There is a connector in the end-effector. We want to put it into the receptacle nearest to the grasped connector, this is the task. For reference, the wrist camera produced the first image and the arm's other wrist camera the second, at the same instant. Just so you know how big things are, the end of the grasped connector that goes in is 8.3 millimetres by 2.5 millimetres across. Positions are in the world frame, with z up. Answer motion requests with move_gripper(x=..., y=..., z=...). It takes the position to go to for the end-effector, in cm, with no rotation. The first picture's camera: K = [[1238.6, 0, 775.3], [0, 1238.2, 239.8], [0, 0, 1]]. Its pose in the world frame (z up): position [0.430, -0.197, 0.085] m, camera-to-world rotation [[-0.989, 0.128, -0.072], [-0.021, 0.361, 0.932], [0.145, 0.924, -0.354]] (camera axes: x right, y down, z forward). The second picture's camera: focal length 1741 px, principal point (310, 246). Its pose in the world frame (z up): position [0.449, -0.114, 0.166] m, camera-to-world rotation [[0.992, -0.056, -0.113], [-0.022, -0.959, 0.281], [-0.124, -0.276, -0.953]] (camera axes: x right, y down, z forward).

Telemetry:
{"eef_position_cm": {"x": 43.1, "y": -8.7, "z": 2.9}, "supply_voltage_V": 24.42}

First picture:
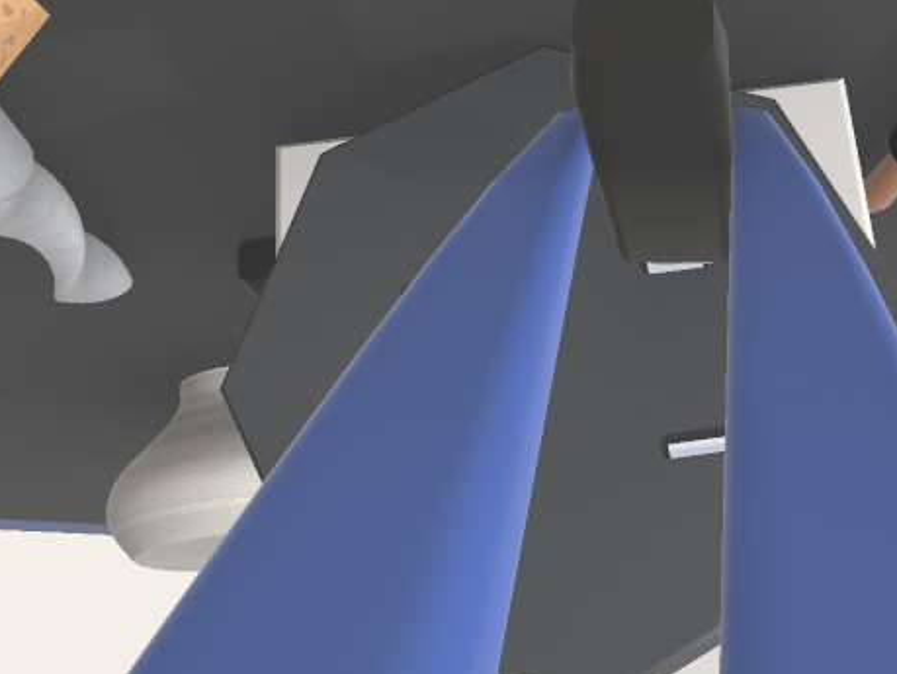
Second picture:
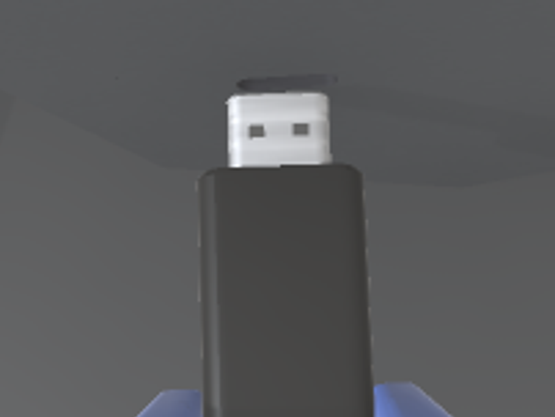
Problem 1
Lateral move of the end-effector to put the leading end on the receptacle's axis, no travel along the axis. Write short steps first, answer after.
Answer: Now at {"x": 43.1, "y": -8.7, "z": 2.9}
Move by {"x": 0.1, "y": 0.0, "z": 0.0}
x: 43.1 + 0.1 = 43.2
y: -8.7 + 0.0 = -8.7
z: 2.9 + 0.0 = 2.9
=> move_gripper(x=43.2, y=-8.7, z=2.9)
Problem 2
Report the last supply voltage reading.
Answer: 24.42 V
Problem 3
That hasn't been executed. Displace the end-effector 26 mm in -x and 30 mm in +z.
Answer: move_gripper(x=40.5, y=-8.7, z=5.9)
